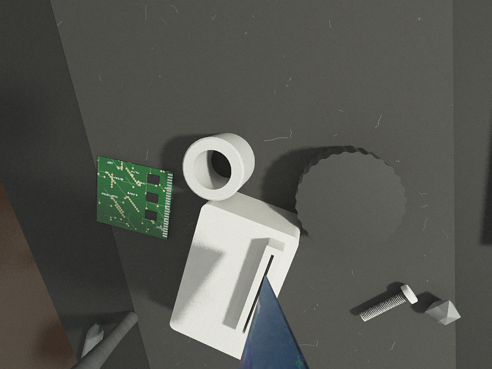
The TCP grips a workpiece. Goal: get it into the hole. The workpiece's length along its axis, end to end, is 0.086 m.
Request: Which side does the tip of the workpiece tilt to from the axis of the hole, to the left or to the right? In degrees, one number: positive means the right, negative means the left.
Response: -9

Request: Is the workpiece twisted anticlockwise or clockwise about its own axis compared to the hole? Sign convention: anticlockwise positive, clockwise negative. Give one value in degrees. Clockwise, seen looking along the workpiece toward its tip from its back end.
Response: +2

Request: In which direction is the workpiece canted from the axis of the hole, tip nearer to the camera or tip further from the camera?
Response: further

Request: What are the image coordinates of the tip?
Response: (249, 332)

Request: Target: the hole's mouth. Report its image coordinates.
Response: (257, 296)

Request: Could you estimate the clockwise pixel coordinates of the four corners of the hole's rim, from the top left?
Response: (270, 255), (273, 256), (244, 333), (242, 331)

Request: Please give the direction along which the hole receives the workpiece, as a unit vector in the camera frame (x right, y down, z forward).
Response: [0.22, -0.24, 0.94]

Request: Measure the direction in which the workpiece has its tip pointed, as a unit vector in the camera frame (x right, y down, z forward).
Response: [-0.03, 0.08, 1.00]

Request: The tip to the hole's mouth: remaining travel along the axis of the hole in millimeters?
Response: 27.5 mm

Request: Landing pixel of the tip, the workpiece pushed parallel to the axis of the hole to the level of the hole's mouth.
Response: (259, 296)

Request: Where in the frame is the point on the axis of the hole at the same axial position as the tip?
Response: (246, 331)
